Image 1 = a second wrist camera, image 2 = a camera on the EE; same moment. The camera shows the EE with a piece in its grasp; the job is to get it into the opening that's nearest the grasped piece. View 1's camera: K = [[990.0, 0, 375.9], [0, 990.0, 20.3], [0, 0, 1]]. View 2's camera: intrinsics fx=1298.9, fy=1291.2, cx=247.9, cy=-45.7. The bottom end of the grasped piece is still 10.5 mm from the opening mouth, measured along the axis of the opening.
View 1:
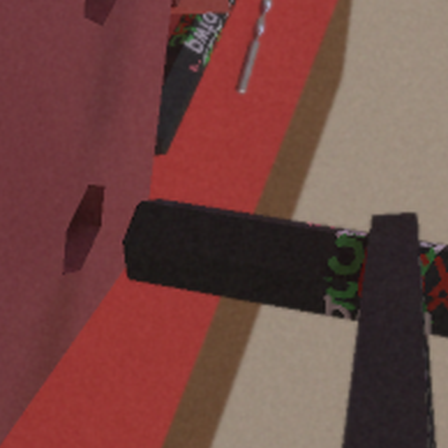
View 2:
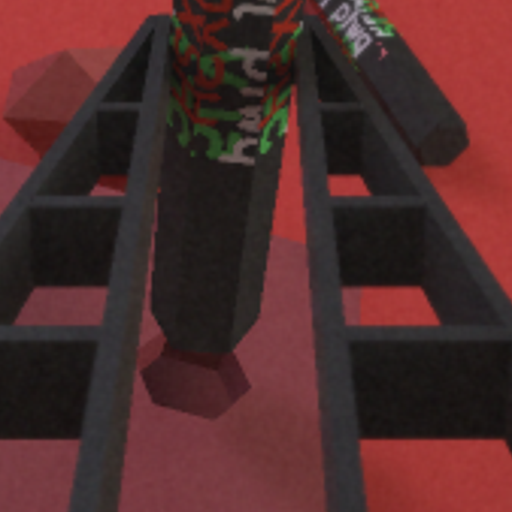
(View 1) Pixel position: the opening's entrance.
(84, 228)

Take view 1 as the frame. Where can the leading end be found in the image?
(140, 237)

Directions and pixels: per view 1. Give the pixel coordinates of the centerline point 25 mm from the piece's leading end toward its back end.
(270, 259)

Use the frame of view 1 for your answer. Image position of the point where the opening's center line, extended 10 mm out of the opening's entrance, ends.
(136, 242)

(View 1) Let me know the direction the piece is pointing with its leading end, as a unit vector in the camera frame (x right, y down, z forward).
[-0.97, -0.11, 0.23]

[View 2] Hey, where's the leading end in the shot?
(203, 317)

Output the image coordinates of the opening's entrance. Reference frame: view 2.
(191, 371)

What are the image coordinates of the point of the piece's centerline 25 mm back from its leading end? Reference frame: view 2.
(217, 192)

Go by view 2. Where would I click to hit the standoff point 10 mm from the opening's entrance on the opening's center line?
(208, 323)

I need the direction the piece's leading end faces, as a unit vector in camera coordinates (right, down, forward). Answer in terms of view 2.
[-0.09, 0.83, 0.55]

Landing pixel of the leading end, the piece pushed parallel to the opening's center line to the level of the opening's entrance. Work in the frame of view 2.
(186, 367)

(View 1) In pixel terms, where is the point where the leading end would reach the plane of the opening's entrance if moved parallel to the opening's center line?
(85, 223)

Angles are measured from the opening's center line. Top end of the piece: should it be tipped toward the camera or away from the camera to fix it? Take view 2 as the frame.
away

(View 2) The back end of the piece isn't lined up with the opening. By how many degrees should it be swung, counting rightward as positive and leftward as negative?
+8°

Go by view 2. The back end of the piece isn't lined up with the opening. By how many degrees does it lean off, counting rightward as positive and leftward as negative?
-8°

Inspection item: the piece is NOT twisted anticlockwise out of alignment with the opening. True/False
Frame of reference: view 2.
False

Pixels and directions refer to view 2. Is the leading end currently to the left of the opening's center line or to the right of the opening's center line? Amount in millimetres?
0.9 mm left
